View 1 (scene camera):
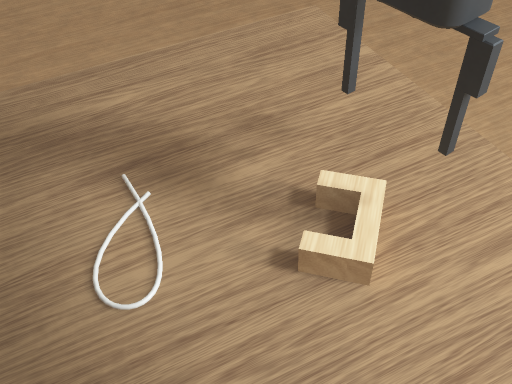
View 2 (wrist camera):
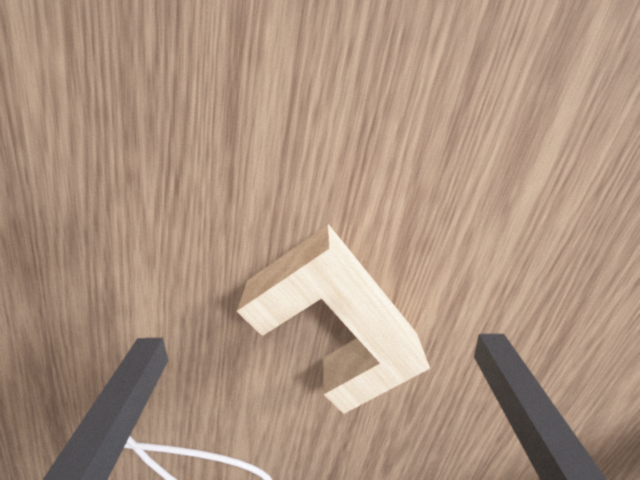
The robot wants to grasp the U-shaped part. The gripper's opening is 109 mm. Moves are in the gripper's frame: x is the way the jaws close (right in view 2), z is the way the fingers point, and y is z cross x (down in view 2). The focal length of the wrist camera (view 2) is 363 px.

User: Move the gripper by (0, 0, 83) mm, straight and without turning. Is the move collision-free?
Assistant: Yes

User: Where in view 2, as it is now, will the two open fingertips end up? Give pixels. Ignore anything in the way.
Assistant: (222, 245) and (417, 243)

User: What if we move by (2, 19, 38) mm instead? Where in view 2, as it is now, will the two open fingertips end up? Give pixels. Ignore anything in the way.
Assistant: (208, 324) and (440, 322)

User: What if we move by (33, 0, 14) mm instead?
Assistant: (265, 323) and (547, 319)
